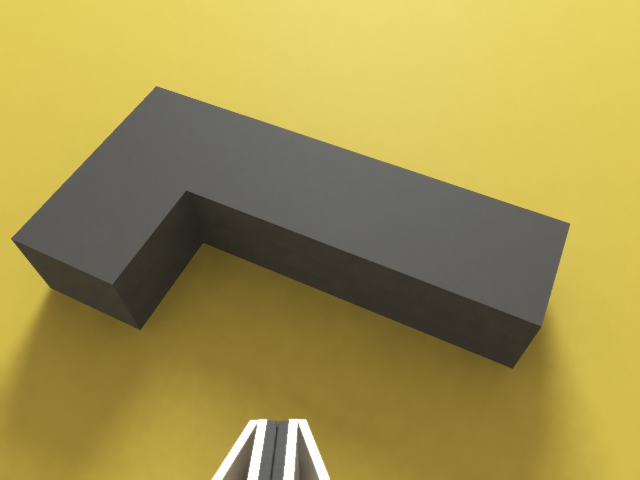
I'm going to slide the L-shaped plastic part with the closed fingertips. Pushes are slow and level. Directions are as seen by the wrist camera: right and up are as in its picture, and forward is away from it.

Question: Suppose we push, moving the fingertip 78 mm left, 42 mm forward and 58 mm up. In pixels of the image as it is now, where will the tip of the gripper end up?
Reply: (15, 195)

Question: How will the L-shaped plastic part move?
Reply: It slides, and turns clockwise by about 45° (seen from above).

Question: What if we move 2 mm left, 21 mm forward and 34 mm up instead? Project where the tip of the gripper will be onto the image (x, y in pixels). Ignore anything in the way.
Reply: (276, 285)

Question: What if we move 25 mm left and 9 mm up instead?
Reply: (161, 411)
